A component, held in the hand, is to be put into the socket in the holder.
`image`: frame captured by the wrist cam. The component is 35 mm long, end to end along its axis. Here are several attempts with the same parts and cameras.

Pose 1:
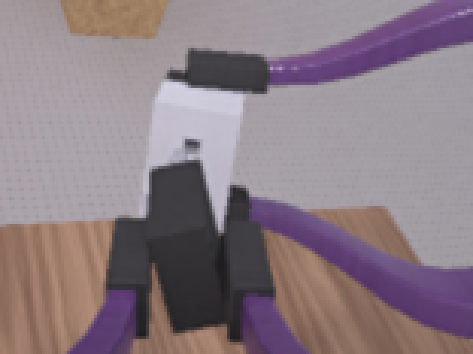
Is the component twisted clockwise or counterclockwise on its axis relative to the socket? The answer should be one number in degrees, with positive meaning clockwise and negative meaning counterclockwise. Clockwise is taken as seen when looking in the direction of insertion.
-21

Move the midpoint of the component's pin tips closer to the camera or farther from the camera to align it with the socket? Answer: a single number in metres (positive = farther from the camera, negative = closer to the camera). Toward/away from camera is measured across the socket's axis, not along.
0.000

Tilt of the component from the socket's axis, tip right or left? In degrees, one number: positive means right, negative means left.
-8

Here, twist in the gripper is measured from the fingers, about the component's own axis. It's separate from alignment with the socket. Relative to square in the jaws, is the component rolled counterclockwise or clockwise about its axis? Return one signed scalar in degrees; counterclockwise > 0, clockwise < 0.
15

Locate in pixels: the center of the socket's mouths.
(188, 167)

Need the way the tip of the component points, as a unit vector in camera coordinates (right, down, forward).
[0.05, -0.26, 0.96]

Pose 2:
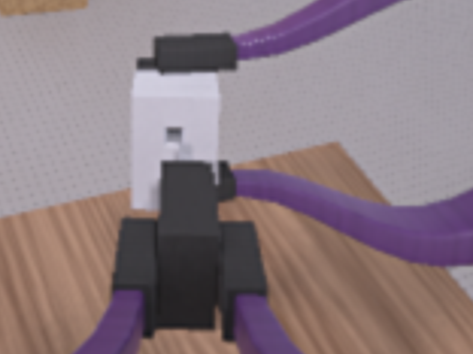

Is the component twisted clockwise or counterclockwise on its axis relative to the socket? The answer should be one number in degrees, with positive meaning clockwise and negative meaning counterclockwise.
0

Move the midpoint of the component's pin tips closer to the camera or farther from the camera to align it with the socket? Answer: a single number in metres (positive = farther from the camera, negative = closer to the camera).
0.000

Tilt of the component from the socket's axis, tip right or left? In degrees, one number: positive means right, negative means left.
0

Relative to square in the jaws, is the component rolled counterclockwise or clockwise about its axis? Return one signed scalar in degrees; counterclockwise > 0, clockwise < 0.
0

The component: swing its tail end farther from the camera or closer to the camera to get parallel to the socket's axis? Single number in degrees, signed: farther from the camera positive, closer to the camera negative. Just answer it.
0

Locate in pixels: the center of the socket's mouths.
(174, 155)

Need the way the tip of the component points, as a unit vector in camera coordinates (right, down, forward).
[0.05, -0.30, 0.95]

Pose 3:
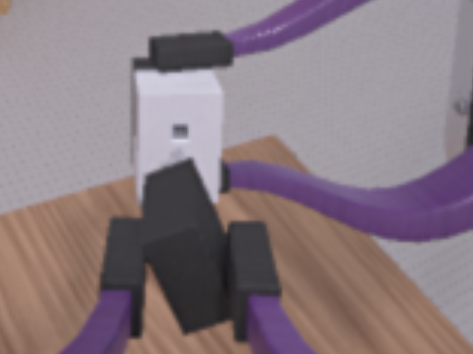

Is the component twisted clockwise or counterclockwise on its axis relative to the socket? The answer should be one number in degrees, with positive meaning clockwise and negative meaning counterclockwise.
-24

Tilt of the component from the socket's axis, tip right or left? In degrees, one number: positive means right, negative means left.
6

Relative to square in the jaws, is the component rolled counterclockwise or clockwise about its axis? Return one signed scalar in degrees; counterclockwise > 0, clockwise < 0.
24

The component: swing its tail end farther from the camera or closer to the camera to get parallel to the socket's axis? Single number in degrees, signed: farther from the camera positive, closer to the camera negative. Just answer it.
4

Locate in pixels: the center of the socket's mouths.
(179, 150)

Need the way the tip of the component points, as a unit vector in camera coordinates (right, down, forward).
[0.05, -0.26, 0.96]

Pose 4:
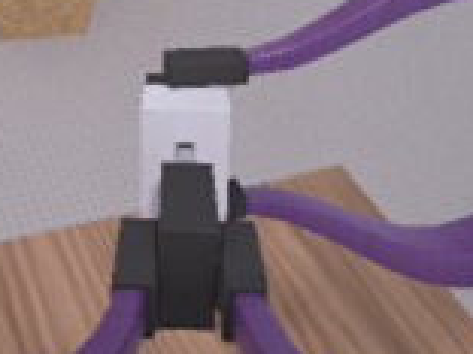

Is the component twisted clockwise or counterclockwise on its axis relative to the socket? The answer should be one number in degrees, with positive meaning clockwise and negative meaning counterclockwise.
0

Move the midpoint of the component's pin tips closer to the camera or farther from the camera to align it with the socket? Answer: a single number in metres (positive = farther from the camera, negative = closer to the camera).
0.000

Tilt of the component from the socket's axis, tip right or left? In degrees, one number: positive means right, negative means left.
0

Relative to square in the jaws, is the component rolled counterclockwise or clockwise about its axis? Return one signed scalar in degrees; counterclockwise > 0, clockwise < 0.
0

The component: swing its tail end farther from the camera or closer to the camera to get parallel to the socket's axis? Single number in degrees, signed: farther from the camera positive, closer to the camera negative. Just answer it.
0

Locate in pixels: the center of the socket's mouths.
(184, 170)

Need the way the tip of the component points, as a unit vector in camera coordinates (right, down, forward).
[0.05, -0.26, 0.96]

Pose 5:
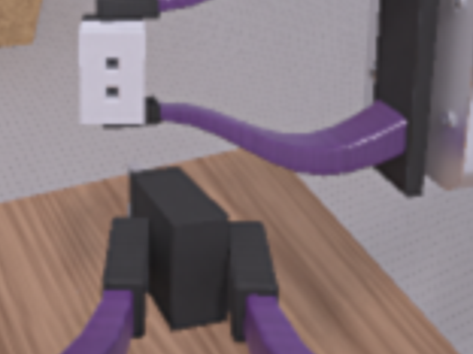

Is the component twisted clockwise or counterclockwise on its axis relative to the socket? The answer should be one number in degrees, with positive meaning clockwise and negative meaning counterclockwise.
0

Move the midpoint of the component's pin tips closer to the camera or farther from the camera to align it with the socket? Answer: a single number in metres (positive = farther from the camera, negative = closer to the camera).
-0.005

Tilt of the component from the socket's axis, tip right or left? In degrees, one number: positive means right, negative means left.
-16

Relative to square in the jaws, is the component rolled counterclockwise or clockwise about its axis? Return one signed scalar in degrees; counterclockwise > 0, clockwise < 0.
1

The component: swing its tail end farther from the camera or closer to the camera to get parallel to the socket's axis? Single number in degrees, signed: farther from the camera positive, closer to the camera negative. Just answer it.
5

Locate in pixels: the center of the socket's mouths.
(112, 79)

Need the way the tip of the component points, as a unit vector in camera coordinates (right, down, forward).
[-0.29, -0.15, 0.94]

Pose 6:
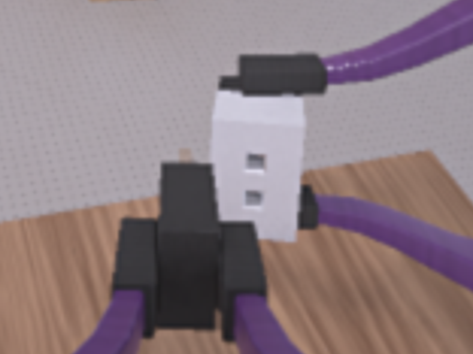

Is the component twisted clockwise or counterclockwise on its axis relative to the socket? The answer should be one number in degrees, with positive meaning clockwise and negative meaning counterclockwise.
0

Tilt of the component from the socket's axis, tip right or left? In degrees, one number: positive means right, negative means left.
-7

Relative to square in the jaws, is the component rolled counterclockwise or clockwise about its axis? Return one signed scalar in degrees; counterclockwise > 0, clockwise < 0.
0

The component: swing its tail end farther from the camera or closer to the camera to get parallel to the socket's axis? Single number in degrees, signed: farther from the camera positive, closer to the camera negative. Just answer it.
4

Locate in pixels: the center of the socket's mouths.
(254, 181)

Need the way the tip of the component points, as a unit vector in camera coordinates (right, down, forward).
[0.05, -0.26, 0.96]

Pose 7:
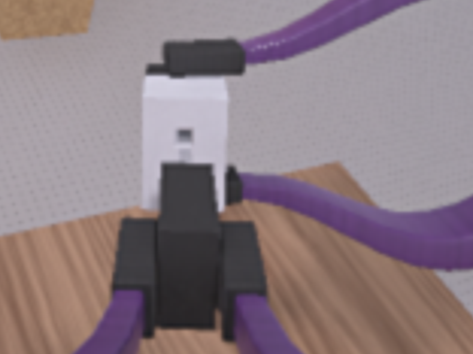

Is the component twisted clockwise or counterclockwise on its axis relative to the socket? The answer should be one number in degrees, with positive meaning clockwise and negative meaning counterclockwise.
0

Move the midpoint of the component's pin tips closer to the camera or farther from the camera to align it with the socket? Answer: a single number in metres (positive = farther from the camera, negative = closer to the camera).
0.000

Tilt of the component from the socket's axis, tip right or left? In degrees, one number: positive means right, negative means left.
0

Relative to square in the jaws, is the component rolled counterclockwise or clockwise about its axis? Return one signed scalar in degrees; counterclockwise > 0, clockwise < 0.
0

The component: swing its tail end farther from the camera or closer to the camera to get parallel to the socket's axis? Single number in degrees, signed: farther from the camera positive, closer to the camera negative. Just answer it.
0

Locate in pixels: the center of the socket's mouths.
(183, 155)

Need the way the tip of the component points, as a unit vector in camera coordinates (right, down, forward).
[0.05, -0.25, 0.97]
